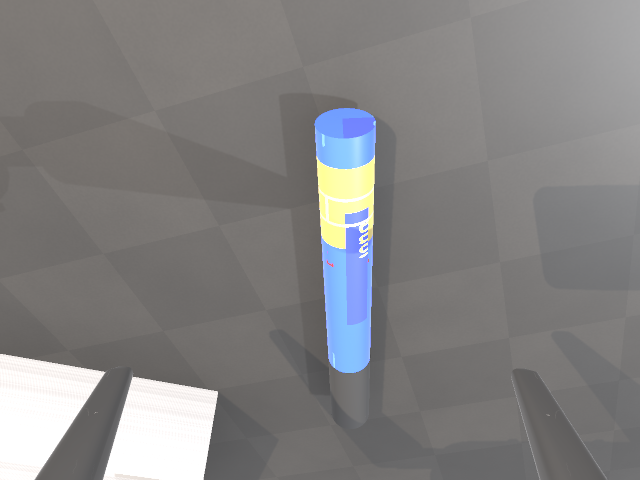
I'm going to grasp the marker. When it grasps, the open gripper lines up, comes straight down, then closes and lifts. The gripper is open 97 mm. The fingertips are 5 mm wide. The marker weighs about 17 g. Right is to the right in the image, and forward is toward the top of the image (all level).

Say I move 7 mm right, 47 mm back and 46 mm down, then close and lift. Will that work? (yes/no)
yes
